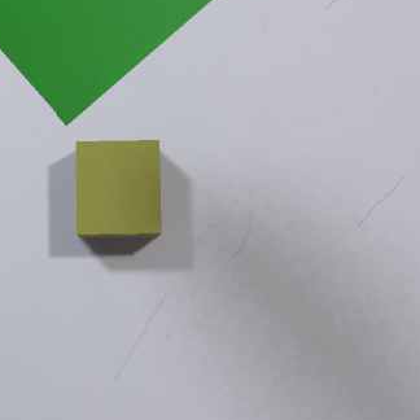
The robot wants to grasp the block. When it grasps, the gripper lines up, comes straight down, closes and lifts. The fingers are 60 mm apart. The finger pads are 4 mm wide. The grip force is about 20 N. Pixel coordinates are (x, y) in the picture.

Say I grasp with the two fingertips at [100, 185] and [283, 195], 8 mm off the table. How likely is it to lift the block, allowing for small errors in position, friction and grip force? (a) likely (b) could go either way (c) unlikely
c
